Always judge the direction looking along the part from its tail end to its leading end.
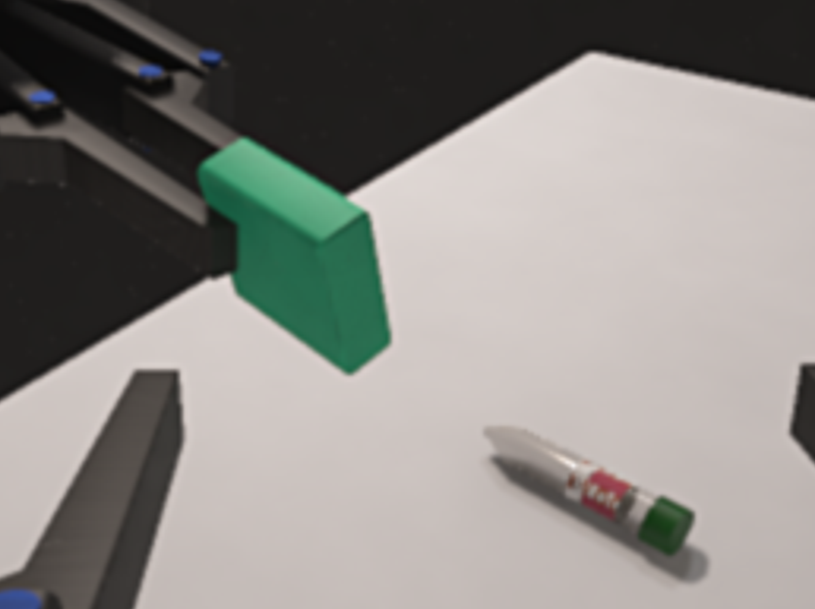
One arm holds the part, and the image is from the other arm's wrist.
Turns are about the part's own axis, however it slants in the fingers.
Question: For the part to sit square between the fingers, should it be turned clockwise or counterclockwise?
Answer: Counterclockwise
